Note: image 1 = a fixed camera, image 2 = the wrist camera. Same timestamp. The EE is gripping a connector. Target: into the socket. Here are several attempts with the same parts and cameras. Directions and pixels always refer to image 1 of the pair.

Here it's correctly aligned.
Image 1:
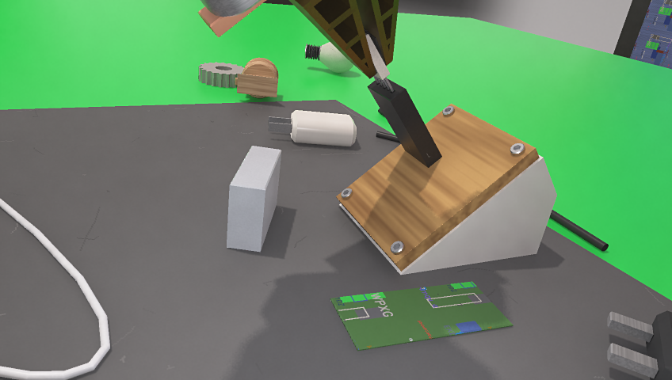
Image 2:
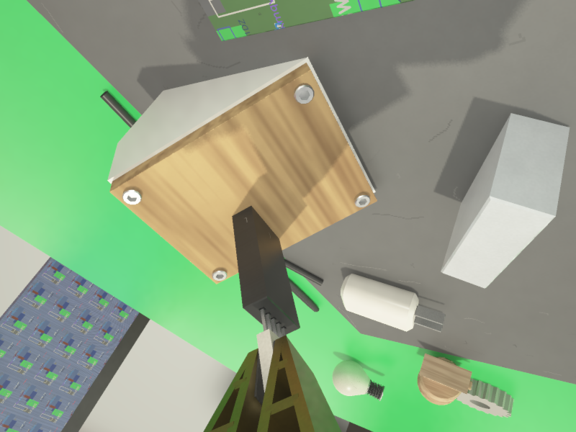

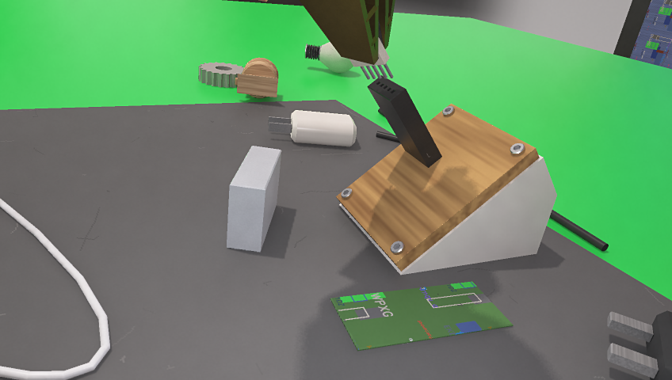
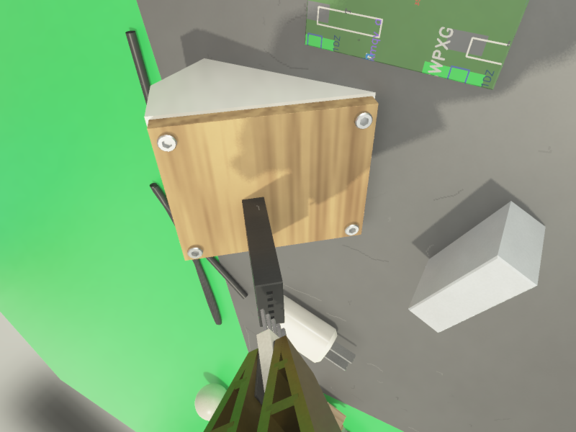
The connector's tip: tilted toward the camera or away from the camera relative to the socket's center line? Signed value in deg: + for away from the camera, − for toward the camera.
0
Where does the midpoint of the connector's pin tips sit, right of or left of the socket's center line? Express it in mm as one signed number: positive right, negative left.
0.0
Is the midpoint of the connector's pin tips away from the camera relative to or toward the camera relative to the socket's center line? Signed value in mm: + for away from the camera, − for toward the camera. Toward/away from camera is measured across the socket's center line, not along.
0.2
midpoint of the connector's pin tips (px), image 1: x=380, y=78

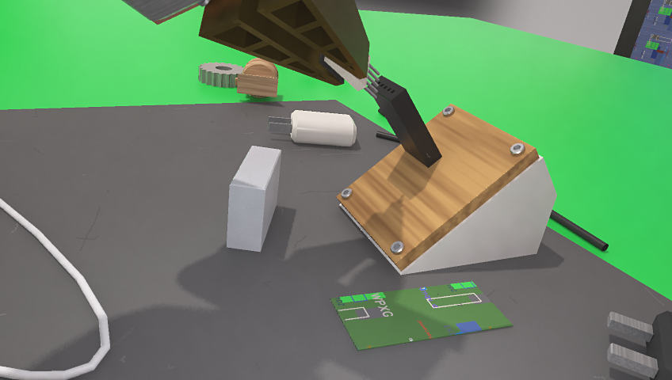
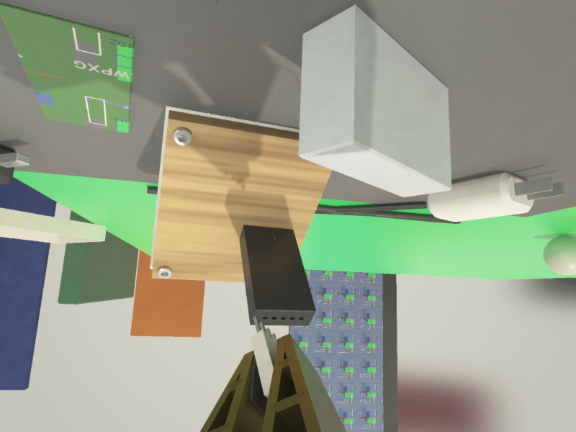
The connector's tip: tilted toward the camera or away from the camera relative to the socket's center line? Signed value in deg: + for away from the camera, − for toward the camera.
3
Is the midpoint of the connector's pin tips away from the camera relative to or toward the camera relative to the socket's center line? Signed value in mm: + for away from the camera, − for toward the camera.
-9.8
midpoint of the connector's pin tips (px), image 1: x=377, y=85

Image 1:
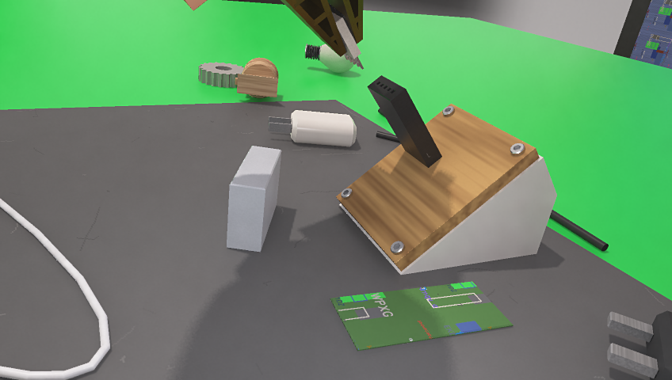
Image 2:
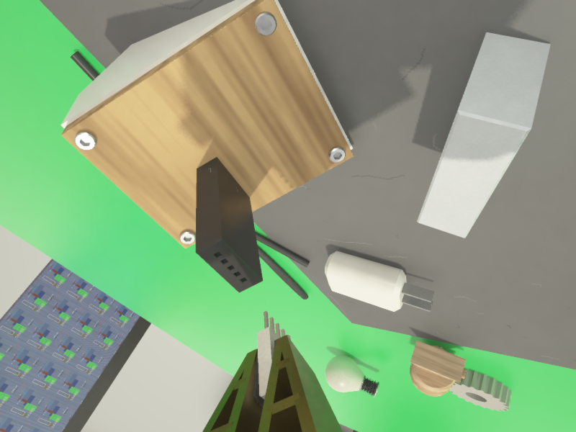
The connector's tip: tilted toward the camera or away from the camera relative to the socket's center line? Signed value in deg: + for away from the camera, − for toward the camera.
9
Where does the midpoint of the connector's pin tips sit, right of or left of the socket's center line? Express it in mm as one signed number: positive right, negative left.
-7.0
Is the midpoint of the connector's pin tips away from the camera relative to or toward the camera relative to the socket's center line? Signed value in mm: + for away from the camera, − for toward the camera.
26.2
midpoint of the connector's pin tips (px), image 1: x=355, y=63

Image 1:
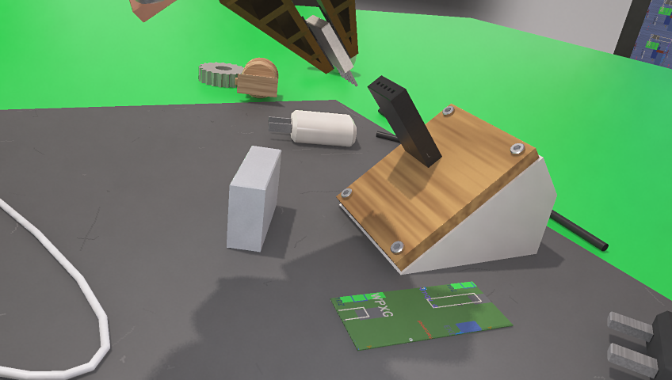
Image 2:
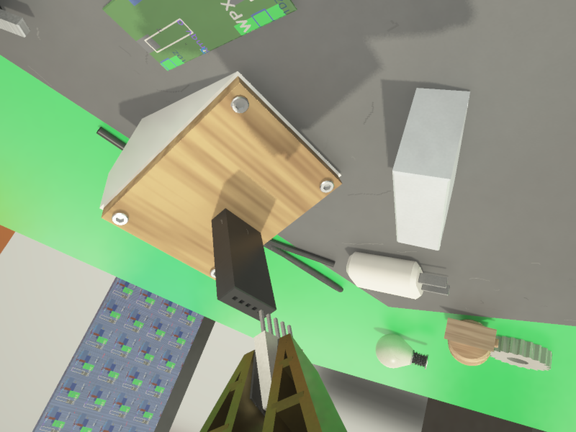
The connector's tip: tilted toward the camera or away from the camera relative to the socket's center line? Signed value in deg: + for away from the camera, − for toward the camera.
0
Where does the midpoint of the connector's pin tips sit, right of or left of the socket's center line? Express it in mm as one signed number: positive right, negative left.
-12.5
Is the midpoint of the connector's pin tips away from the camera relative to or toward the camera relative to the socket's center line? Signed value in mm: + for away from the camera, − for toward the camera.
-7.3
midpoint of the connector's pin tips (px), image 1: x=349, y=81
